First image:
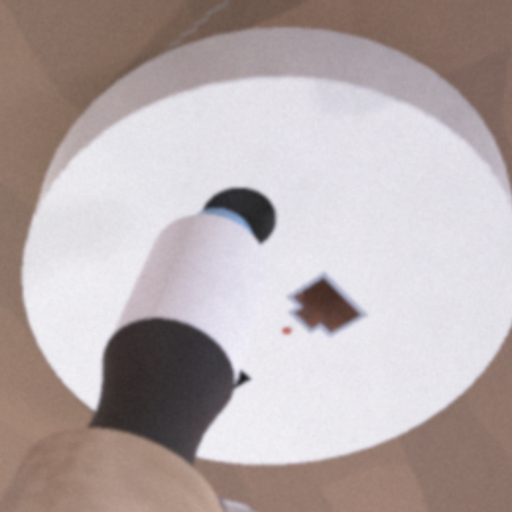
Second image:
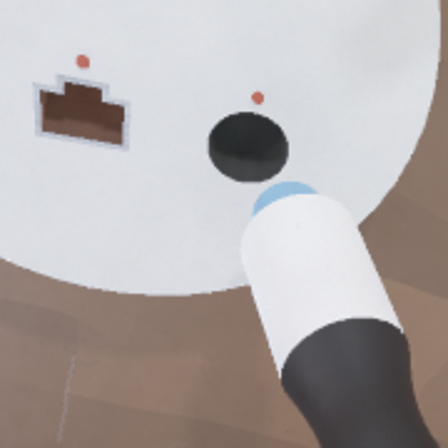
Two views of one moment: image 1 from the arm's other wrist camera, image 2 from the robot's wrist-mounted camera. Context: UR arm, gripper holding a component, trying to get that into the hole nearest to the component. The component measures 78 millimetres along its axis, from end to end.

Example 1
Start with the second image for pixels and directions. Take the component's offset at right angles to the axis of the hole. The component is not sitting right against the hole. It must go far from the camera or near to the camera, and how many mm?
Near to the camera, by 2.8 mm.

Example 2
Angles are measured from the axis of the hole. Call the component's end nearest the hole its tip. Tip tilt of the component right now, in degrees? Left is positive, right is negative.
+10°

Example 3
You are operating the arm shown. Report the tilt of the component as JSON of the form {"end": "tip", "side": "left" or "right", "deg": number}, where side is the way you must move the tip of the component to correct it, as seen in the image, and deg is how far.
{"end": "tip", "side": "right", "deg": 10}

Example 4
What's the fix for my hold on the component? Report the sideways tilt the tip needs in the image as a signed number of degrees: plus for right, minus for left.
10°

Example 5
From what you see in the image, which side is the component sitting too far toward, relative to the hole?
The right

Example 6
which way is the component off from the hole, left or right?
right
